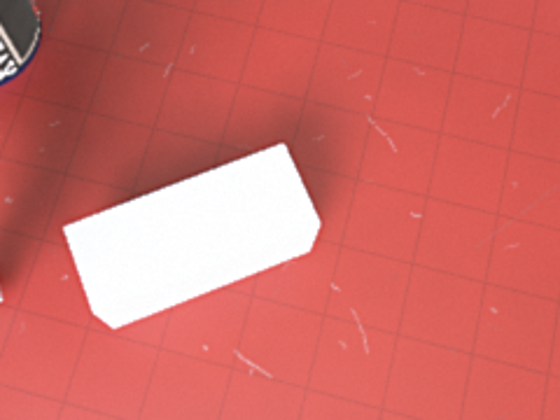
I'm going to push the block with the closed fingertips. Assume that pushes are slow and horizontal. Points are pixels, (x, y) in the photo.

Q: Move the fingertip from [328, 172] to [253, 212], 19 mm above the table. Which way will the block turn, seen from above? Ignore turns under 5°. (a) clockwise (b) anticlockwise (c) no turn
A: c
